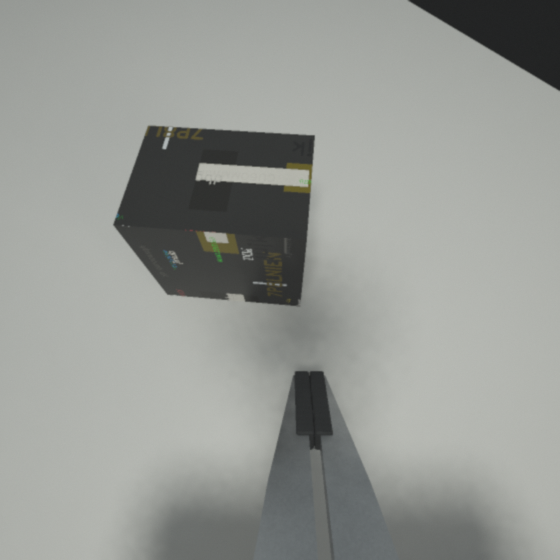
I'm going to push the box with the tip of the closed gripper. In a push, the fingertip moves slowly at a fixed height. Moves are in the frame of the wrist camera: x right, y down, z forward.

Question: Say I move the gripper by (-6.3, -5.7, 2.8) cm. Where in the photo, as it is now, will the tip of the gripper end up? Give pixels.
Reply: (183, 255)

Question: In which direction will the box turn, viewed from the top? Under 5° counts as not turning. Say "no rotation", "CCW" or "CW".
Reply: CW
